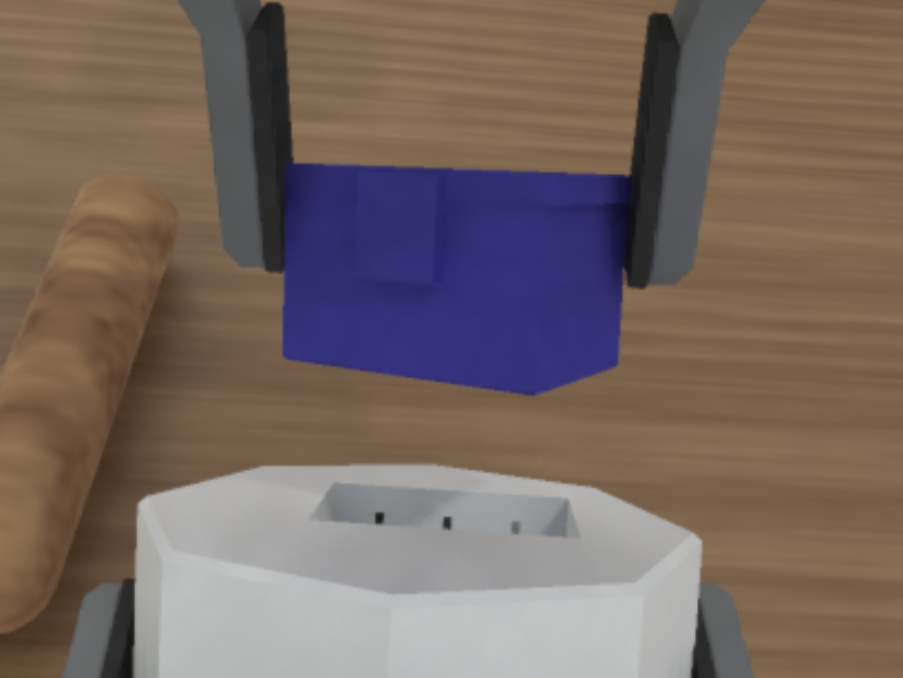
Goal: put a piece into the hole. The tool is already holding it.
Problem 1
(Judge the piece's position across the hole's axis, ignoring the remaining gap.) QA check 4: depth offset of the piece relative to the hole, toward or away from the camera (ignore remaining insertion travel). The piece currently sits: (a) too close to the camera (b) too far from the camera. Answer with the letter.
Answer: a
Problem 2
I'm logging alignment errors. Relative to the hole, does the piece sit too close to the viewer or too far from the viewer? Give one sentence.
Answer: It sits too close to the viewer.
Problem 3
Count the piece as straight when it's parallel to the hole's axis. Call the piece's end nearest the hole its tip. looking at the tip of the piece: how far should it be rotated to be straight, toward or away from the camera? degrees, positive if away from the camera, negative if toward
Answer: -4°
